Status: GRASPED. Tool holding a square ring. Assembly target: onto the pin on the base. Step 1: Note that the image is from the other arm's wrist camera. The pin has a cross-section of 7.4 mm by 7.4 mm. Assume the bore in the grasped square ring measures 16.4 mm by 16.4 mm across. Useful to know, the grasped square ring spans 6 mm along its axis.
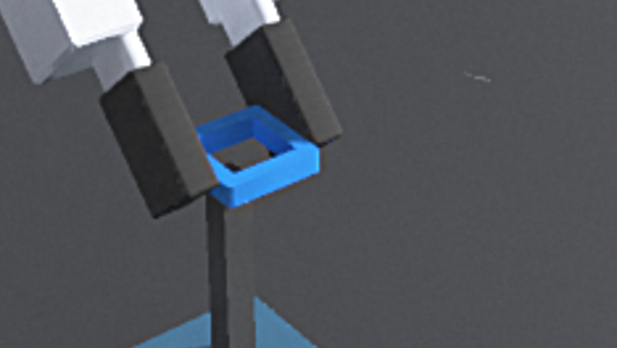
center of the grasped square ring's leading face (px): [244, 165]
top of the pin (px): [227, 169]
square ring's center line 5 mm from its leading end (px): [243, 146]
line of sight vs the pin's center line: 56°
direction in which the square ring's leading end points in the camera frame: [-0.06, 0.83, 0.56]
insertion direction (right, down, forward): [-0.06, 0.83, 0.55]
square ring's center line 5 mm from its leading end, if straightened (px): [243, 146]
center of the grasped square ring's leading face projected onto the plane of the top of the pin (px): [244, 171]
